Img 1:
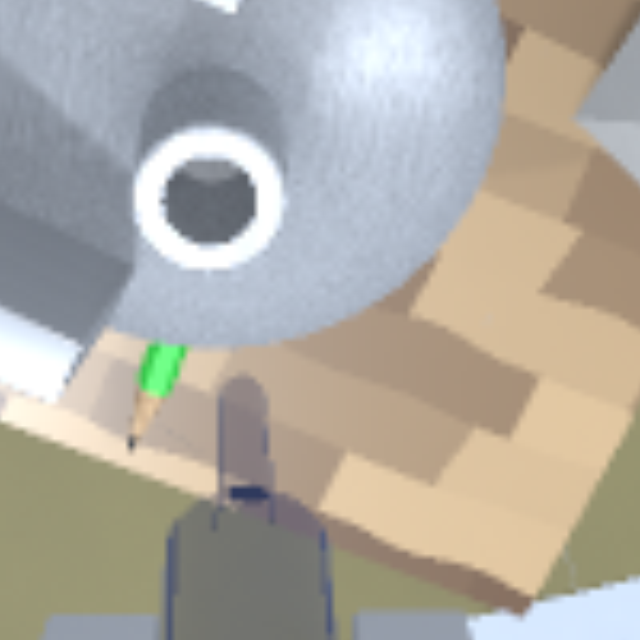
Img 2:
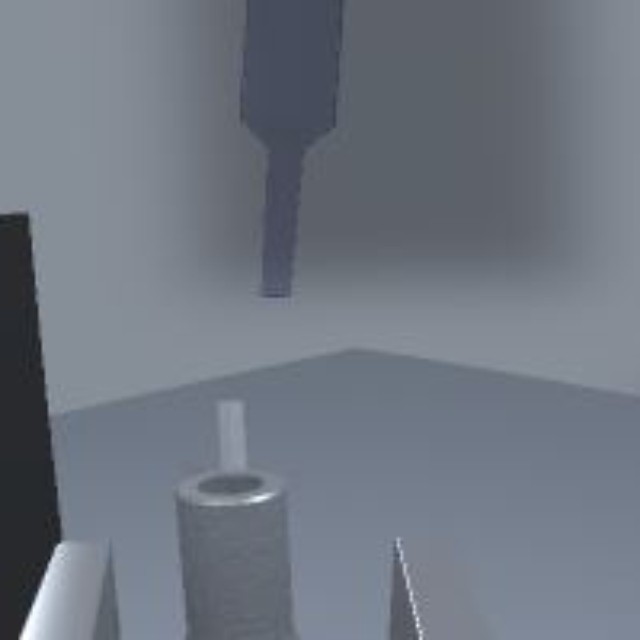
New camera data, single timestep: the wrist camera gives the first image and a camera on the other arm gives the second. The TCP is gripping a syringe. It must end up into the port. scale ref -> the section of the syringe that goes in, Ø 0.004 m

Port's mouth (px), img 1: [209, 201]
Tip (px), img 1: [241, 394]
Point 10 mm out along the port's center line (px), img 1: [207, 242]
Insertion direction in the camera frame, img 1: [0.00, -0.49, 0.87]
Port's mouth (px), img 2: [230, 484]
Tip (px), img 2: [275, 296]
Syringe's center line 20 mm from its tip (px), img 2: [287, 120]
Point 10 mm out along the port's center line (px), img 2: [224, 397]
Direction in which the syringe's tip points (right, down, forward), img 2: [-0.06, 0.95, 0.30]
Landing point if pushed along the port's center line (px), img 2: [285, 466]
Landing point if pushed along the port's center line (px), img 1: [241, 296]
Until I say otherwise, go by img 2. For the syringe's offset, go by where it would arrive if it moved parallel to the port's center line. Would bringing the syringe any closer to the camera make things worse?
No
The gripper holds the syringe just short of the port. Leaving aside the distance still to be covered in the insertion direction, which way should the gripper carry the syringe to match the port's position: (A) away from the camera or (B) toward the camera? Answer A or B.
B
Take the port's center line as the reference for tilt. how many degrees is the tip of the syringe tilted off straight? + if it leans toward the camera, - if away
+4°
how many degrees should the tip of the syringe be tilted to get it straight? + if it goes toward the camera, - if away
-4°
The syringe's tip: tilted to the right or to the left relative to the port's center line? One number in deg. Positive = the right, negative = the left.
-7
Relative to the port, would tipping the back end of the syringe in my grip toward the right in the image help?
No
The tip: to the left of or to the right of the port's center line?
Right
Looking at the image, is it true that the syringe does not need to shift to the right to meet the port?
Yes
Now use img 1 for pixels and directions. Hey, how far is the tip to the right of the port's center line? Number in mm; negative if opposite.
2.7
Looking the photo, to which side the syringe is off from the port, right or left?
Right
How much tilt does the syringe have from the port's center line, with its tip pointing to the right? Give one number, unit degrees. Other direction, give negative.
-1
